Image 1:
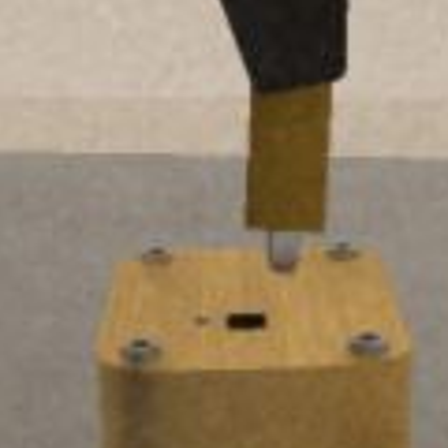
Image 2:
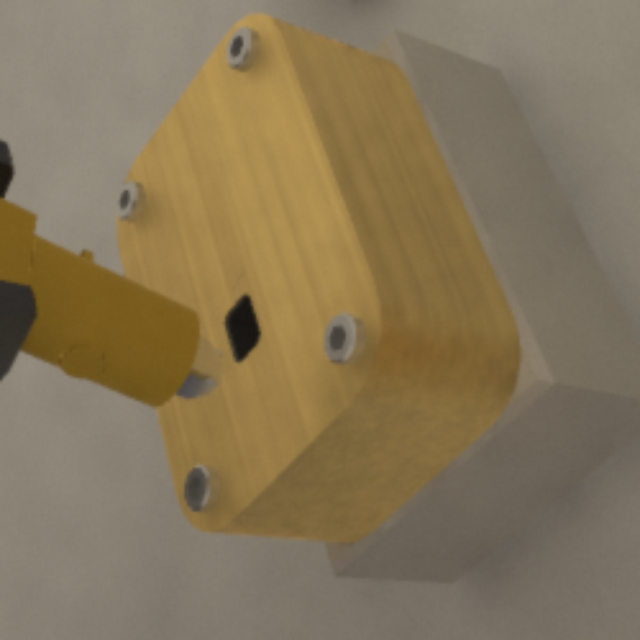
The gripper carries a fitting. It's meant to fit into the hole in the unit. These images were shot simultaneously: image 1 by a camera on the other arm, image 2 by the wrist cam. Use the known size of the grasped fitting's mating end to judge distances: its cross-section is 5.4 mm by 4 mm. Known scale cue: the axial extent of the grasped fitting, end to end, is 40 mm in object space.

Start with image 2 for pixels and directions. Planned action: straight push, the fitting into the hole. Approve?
Not yet. Swing the fitting's back end 13° toward the bottom of the picture and 6° nearer to the camera, pivoting on its leading end. Shift the fitting 5.3 mm toward the top of the picture and 10.5 mm further from the camera. Then guide it straight in.
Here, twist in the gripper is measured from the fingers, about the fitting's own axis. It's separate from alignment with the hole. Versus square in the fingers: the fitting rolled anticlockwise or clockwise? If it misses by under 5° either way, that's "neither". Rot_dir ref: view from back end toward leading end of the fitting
neither
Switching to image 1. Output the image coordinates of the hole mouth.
[246, 321]
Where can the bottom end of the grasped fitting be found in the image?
[282, 273]
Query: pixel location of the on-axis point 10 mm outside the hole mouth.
[244, 243]
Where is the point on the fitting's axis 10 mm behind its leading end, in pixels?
[286, 185]
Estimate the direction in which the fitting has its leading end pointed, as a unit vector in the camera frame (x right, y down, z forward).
[-0.05, 0.99, 0.15]
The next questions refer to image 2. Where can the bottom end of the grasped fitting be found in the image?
[213, 376]
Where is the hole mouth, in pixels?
[242, 328]
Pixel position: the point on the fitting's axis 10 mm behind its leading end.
[124, 336]
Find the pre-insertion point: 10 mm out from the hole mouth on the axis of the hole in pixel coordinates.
[161, 312]
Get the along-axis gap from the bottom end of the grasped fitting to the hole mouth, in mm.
9.2 mm
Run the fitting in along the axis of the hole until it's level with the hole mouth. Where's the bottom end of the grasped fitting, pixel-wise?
[290, 388]
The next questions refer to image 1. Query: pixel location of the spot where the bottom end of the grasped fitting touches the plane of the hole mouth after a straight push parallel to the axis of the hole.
[283, 348]
